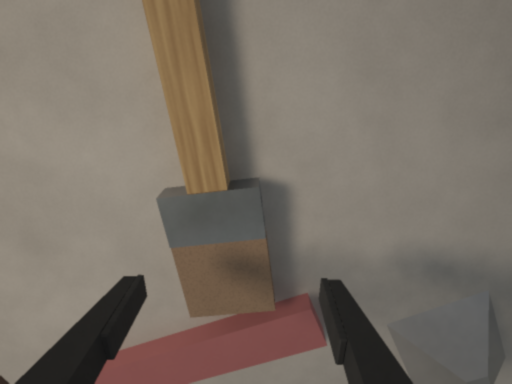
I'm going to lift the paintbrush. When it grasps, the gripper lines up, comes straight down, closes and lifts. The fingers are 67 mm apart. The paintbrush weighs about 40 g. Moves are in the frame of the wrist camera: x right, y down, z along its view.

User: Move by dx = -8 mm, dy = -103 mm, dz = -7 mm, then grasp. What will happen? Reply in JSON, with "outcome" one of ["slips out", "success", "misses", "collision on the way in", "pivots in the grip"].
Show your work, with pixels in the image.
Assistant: Open fingertips: (117, 7) and (302, 8)
Their height above the table: 8 mm
Way in: clear.
The fingers overlap it by 4 mm from their tips.
Width at the pads: 17 mm
Once gripped, the pads press on it head-on.
Weight: about 40 g
Center of mass: (212, 202), 79 mm horizontally from the middle of where it's gripped
The pads can hold that.
Answer: {"outcome": "success"}

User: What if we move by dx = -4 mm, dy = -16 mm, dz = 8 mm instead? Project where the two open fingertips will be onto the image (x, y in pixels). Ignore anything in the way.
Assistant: (144, 241) and (305, 244)

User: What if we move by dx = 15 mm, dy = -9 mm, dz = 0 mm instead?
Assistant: (185, 261) and (359, 264)
